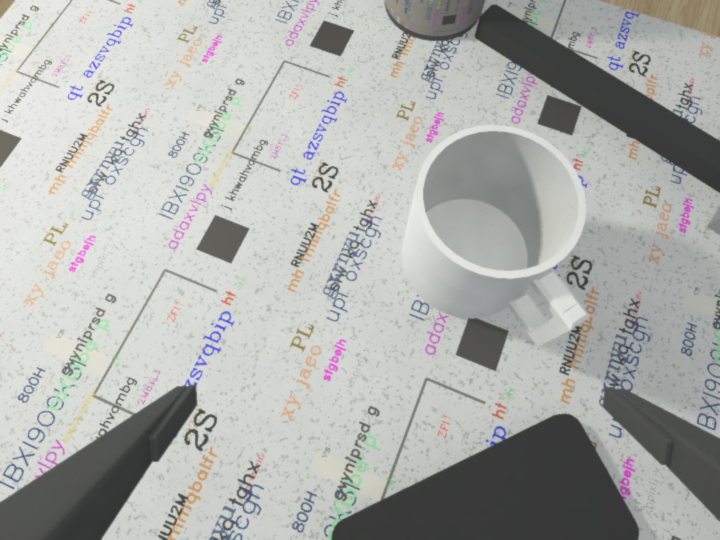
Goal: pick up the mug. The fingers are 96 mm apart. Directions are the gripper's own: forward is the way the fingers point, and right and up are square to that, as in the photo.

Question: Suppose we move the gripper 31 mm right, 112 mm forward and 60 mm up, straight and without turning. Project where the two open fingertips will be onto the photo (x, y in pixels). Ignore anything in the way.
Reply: (343, 151) and (565, 153)

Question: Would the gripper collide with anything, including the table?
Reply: No.

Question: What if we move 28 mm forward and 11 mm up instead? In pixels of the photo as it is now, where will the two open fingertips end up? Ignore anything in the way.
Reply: (225, 316) and (560, 318)

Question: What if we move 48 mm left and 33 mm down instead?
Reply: (11, 515) and (396, 517)

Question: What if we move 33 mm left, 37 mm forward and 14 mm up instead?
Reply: (124, 296) and (440, 298)

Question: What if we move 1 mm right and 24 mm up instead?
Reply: (194, 294) and (617, 297)

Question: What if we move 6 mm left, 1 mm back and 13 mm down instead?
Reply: (173, 446) and (572, 448)
